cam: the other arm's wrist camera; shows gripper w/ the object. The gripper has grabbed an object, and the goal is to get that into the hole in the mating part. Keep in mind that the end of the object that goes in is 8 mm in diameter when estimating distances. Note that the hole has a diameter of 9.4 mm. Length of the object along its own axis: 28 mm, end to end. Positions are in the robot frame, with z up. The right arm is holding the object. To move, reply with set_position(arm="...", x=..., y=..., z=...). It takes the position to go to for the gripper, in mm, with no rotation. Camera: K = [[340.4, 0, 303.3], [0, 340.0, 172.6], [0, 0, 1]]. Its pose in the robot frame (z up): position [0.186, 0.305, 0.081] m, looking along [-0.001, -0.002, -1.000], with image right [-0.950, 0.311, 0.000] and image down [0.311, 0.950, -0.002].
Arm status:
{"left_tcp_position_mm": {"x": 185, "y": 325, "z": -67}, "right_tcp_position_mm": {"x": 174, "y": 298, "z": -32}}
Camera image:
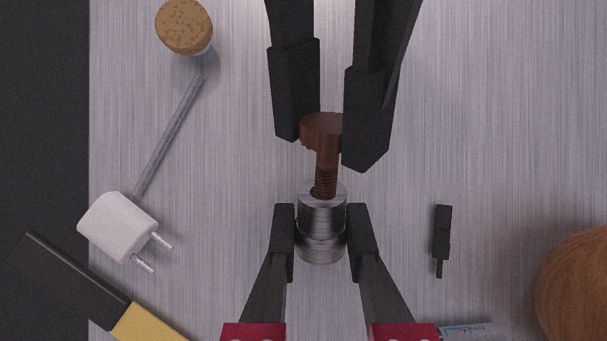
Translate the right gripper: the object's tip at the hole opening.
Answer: set_position(arm="right", x=174, y=297, z=-39)
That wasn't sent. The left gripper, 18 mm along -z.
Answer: set_position(arm="left", x=185, y=325, z=-85)
